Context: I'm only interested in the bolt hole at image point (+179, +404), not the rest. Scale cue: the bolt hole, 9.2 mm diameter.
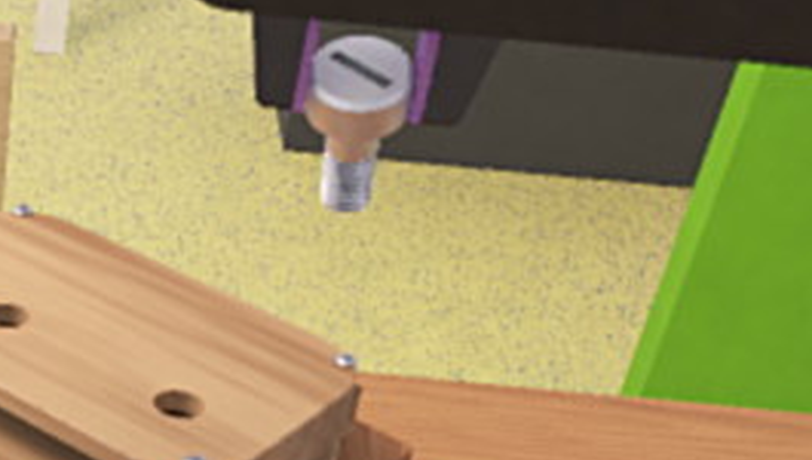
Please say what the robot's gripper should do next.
Tilt the grasped bolt's tail end 5° to the right and 23° further from the camera, pivoting on its bottom. Move the grasped bolt 20.5 mm to the left and 7.0 mm nearer to the camera. Then guide it straight in.
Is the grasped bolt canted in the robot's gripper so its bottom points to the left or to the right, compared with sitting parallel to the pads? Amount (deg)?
8° right
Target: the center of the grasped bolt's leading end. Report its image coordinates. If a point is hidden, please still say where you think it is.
[345, 196]
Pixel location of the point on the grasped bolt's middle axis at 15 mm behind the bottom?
[353, 128]
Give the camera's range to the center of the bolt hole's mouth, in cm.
27.8 cm
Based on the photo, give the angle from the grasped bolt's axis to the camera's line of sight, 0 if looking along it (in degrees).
42
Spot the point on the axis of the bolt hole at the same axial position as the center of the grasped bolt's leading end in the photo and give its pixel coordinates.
[213, 194]
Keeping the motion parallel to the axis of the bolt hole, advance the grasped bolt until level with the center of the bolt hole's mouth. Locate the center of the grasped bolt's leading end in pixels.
[299, 404]
